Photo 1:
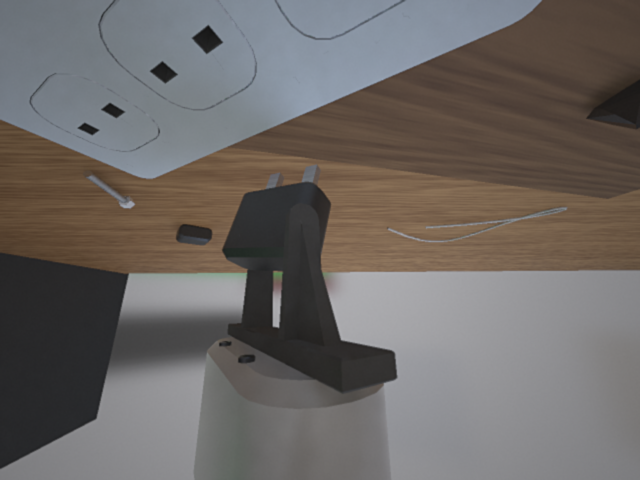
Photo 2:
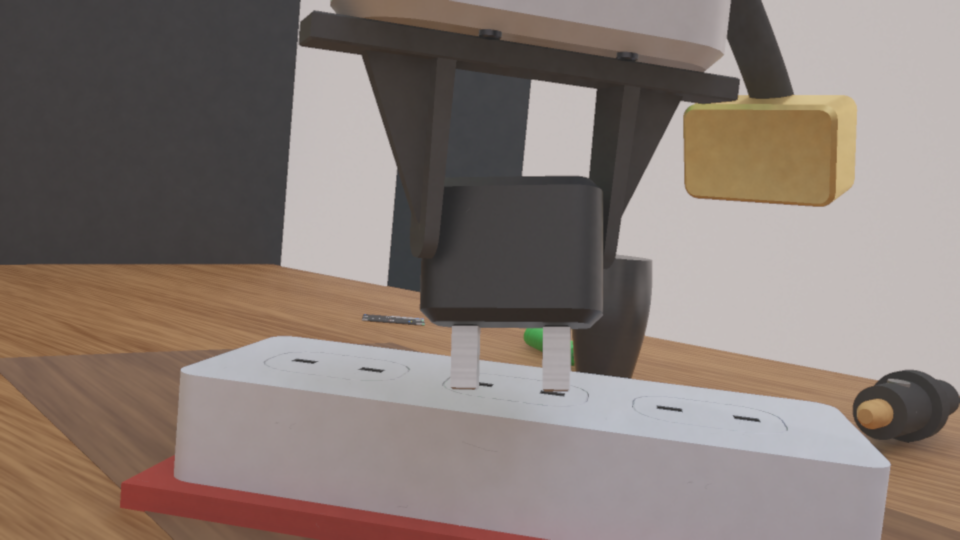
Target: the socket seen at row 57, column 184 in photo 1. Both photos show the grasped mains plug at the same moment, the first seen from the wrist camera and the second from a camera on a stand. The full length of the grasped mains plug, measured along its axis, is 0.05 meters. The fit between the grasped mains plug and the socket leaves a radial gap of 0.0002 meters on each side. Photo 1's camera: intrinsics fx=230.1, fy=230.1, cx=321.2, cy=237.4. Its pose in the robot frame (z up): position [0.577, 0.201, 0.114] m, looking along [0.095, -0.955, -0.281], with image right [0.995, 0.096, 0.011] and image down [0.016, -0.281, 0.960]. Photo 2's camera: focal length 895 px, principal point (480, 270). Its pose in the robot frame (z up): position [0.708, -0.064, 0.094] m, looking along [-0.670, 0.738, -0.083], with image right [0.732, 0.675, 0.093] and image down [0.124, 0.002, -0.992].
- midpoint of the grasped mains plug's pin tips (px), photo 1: (294, 171)
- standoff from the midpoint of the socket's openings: 12 mm
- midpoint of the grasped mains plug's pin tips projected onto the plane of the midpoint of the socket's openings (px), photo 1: (295, 152)
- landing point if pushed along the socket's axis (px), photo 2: (505, 437)
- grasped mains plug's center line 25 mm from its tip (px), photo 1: (282, 213)
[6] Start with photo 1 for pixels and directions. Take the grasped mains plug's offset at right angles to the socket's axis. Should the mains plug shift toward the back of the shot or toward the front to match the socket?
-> Toward the front
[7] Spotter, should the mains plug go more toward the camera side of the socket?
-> Yes
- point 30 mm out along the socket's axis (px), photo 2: (525, 290)
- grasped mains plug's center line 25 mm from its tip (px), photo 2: (512, 286)
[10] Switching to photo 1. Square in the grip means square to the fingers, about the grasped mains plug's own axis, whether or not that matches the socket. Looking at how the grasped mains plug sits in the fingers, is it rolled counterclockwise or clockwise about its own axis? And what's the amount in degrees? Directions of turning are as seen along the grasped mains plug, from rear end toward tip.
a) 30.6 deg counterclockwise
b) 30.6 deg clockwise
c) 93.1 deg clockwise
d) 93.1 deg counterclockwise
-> b
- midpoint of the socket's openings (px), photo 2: (516, 388)
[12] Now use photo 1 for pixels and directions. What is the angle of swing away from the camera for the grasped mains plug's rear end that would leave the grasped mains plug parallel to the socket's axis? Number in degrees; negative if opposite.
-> 4.4
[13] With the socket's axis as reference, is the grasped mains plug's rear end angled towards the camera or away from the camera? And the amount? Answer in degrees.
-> 4.4 deg towards
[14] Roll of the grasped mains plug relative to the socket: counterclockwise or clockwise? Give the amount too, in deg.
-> 0.5 deg counterclockwise
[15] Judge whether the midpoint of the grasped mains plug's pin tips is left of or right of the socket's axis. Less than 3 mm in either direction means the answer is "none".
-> right
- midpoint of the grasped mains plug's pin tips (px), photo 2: (510, 390)
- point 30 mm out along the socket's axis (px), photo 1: (167, 135)
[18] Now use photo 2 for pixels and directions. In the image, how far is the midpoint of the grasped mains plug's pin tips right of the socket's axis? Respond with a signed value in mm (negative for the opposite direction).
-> -2
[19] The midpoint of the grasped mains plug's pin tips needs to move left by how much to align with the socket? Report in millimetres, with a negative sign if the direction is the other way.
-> -2
